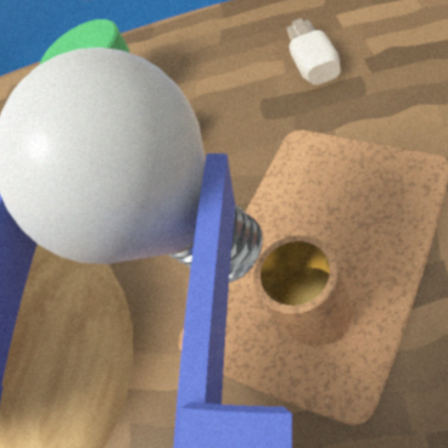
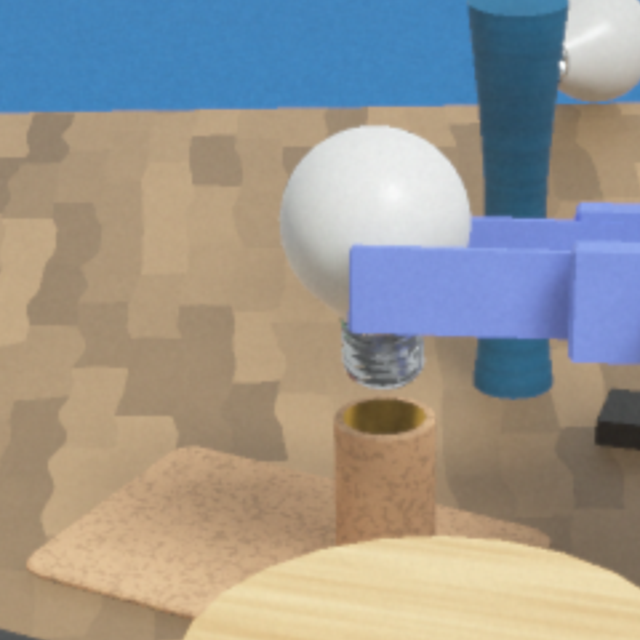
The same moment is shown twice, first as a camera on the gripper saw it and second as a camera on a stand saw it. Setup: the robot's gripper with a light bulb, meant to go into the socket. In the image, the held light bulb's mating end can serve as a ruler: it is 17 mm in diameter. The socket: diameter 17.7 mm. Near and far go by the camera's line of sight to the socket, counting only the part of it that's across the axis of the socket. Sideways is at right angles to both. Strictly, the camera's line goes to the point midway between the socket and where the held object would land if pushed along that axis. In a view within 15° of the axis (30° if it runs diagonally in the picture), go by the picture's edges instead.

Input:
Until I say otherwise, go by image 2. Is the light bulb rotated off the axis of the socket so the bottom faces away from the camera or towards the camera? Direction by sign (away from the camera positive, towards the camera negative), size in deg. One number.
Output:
20

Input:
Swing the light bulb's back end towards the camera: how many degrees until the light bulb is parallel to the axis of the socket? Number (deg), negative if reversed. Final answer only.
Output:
-20

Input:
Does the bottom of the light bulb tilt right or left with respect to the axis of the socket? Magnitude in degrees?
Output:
2 deg right

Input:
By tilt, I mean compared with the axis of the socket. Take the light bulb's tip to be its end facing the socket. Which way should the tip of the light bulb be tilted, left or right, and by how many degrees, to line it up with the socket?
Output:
Left, 2 degrees

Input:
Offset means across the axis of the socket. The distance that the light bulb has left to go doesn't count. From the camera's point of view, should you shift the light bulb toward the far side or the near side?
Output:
The far side

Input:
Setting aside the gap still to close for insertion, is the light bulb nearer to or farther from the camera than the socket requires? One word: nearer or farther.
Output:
nearer
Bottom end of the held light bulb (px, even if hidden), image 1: (234, 249)
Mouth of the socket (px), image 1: (294, 272)
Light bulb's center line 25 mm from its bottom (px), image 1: (153, 195)
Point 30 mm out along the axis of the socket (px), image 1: (260, 211)
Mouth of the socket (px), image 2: (384, 416)
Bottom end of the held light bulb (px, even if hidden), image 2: (384, 364)
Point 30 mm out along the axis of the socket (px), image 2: (383, 286)
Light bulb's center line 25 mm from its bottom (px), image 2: (378, 274)
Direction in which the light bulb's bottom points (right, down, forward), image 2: [0.03, 0.67, 0.74]
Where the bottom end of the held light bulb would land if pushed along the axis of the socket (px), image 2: (384, 437)
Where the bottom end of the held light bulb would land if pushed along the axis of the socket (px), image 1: (256, 278)

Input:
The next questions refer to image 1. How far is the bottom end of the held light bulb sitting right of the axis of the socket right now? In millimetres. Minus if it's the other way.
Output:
-8.9

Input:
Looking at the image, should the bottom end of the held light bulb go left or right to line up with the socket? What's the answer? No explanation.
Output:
Right
